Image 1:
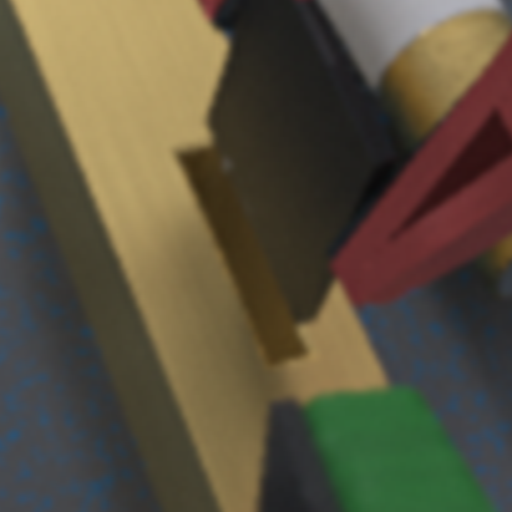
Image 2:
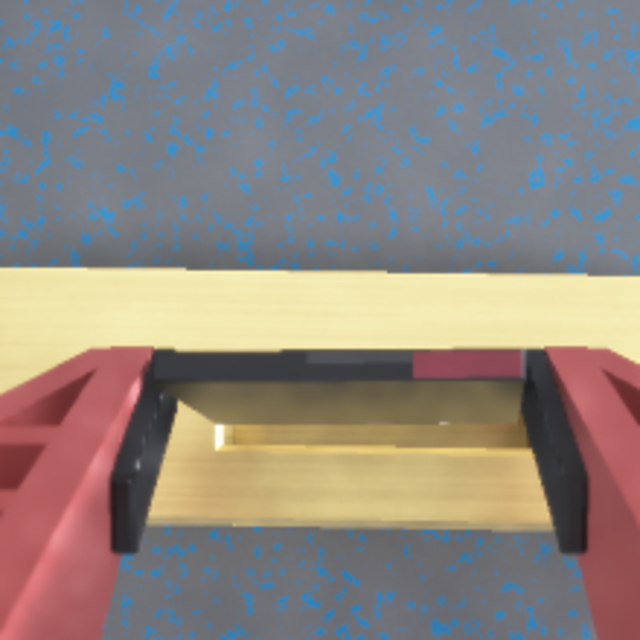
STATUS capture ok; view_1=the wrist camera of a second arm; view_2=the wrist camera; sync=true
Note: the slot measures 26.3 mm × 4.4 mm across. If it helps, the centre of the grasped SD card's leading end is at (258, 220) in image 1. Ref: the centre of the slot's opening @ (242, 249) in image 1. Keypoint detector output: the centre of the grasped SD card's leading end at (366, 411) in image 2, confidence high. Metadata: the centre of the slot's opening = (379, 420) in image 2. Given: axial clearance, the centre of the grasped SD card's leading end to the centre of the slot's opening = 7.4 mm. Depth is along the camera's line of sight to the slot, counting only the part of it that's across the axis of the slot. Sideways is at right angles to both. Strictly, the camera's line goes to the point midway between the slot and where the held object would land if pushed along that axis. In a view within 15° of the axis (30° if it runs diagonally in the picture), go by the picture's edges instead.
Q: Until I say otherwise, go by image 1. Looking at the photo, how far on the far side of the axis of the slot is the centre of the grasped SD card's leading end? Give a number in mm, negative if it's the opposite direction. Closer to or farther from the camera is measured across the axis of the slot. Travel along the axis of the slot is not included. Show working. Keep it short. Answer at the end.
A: Lower end at (258, 220), slot at (242, 249)
Gap along the axis ≈ 7.4 mm
Pushed straight in, it lands at (246, 257)
Its miss has a component of 6.7 px closer to the camera
Scale that way ≈ 8.39 px/mm
Offset = 6.7 / 8.39 = 0.8 mm
Answer: -0.8

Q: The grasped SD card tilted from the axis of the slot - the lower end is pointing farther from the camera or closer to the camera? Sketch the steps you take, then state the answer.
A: Lower end at (258, 220)
30 mm back along its center line: (324, 57)
If it were straight, that would be at (316, 42)
The difference has a component of 11.4 px closer to the camera
At about 9.22 px/mm, that's 11.4 / 9.22 = 1.2 mm
Its top leans asin(1.2 / 30) = 2° that way, so its lower end points farther from the camera
Answer: farther

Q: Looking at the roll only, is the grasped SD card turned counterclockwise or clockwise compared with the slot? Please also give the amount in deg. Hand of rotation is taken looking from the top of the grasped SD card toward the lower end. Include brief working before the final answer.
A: Across its lower end, its midline runs from (249, 223) to (268, 217)
Matched to the slot, that would run from (249, 222) to (268, 217)
So it's rolled about 1° counterclockwise
Answer: counterclockwise, 1°
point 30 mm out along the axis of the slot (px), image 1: (297, 82)
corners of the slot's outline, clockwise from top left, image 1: (177, 150), (215, 140), (310, 352), (271, 364)
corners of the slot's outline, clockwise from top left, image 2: (223, 391), (536, 396), (536, 449), (221, 443)
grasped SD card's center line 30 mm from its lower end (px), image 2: (339, 368)
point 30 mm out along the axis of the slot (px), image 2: (379, 381)
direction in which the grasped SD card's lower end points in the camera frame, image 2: [0.07, 0.18, 0.98]
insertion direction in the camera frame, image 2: [0.02, 0.18, 0.98]
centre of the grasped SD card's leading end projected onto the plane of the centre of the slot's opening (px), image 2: (367, 419)
